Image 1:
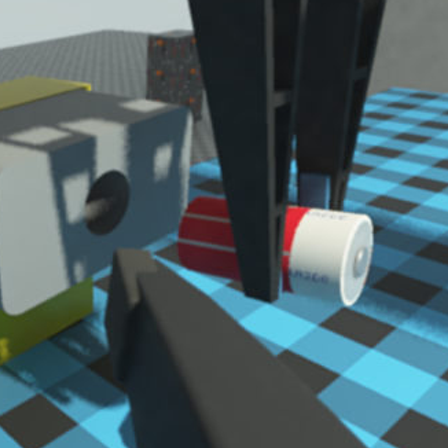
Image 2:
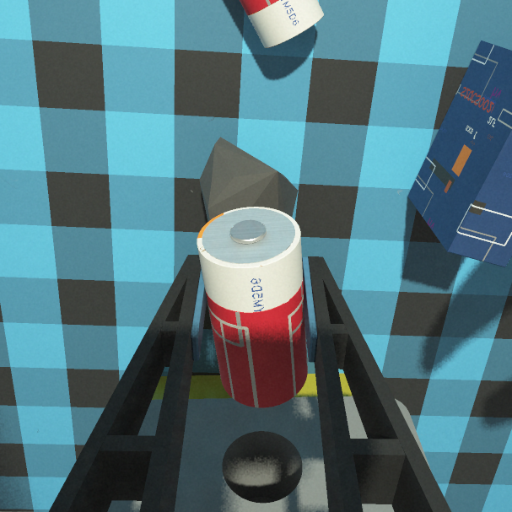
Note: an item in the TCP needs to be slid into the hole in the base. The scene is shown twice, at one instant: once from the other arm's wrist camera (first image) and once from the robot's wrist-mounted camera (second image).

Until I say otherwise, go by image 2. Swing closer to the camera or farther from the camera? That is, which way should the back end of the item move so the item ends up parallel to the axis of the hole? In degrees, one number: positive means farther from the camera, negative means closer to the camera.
7
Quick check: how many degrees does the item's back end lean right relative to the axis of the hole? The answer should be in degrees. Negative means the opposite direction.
-5
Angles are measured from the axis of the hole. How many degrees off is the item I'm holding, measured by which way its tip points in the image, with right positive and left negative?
5°
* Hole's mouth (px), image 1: x=107, y=203
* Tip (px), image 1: x=196, y=233
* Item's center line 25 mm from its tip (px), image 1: x=269, y=245
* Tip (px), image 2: x=264, y=370
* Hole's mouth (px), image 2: x=262, y=464
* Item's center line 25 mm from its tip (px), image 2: x=256, y=308
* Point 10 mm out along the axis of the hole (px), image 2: x=262, y=442
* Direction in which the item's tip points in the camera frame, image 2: [0.09, 0.86, 0.50]
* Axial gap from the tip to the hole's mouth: 39.9 mm
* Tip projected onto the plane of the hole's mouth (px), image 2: x=262, y=464
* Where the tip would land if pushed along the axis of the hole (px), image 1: x=107, y=203
